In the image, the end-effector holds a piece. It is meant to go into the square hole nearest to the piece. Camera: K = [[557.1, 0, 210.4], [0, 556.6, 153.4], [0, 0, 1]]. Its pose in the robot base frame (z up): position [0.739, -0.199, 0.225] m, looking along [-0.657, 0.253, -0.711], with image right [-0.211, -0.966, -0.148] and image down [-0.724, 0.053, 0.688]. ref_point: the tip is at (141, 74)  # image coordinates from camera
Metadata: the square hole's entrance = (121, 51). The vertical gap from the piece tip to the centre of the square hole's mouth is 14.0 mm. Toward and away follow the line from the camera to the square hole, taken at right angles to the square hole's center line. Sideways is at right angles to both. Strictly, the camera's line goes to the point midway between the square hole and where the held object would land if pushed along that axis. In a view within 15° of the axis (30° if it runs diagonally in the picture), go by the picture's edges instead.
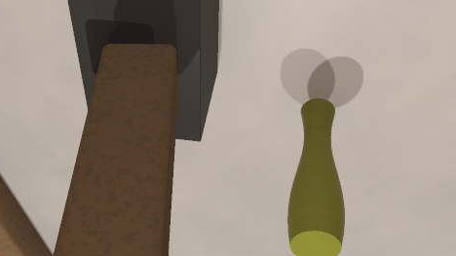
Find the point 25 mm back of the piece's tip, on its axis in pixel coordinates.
(135, 119)
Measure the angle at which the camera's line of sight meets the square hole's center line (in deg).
38
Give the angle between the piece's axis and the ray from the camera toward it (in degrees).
37
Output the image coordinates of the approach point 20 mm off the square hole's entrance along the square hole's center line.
(107, 82)
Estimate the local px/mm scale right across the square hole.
2.7
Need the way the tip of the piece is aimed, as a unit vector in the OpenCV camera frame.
[0.00, -0.70, 0.71]
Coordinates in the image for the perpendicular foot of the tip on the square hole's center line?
(111, 72)
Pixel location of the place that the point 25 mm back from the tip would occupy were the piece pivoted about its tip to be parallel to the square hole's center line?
(123, 118)
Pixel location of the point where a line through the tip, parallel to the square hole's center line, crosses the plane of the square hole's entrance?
(150, 52)
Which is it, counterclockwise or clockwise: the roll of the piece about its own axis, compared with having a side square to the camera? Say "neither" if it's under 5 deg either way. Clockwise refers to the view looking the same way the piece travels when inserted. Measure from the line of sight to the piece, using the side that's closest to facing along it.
Counterclockwise
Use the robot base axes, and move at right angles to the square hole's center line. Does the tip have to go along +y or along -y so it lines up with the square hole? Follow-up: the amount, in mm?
11 mm +y
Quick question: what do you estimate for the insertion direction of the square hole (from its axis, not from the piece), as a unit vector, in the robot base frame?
[0.00, 0.00, -1.00]
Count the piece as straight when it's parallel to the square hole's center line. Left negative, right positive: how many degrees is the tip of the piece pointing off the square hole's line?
-8°
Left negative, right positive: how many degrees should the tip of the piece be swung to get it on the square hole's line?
8°
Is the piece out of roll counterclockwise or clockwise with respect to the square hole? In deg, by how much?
0 deg
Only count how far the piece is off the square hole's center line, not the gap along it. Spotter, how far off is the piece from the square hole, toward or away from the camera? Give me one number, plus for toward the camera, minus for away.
+5 mm
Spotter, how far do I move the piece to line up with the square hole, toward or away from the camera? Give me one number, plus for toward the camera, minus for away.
-5 mm
